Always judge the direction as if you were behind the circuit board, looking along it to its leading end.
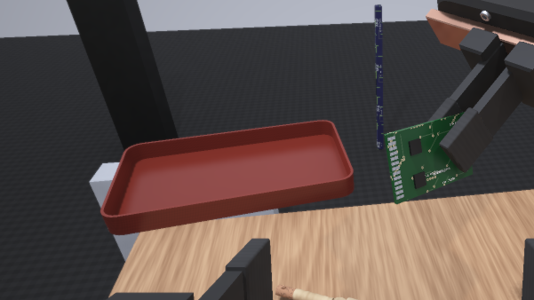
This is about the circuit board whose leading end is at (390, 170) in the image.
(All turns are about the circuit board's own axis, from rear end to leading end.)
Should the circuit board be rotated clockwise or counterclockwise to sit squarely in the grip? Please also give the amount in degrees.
counterclockwise, 19 degrees
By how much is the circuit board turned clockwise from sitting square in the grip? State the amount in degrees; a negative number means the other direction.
19
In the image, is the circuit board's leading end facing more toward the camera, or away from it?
toward
